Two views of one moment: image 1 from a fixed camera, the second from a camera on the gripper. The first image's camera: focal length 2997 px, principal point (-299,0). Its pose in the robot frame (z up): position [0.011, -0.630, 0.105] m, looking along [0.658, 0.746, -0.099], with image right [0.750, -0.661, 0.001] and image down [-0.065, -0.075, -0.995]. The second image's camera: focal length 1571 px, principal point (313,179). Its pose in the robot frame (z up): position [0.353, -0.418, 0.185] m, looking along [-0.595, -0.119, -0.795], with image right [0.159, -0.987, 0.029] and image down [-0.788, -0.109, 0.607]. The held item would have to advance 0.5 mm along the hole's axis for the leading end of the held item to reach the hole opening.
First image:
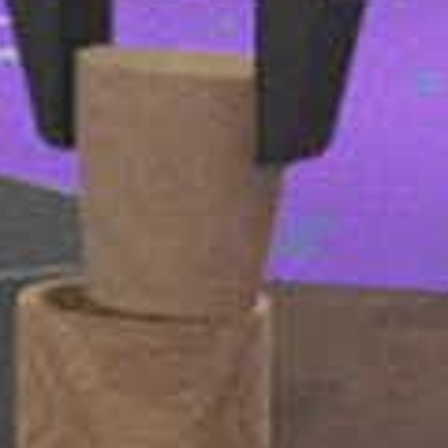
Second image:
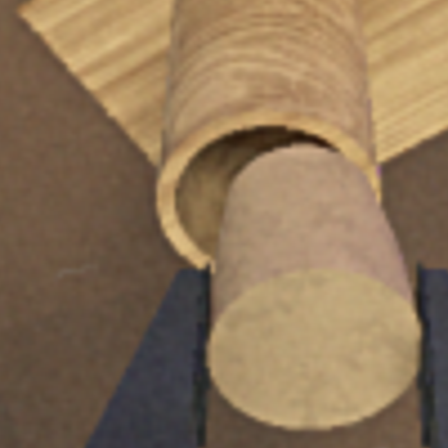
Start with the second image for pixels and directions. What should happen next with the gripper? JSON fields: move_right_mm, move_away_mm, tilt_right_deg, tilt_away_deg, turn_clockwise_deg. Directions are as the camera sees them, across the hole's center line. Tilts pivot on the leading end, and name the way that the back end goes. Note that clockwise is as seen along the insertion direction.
{"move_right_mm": -3.5, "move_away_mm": -0.3, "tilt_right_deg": -2, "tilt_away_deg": 1, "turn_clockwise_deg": 0}
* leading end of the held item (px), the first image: (172,298)
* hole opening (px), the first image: (143,298)
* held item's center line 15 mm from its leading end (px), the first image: (181,151)
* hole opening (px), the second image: (269,202)
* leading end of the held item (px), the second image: (300,206)
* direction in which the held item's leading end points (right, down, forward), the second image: [-0.07, -0.60, 0.80]
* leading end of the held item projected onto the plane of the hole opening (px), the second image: (300,203)
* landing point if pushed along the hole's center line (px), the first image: (172,303)
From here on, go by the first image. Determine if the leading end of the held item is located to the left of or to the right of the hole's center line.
right
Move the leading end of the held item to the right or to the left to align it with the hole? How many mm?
2.9 mm left
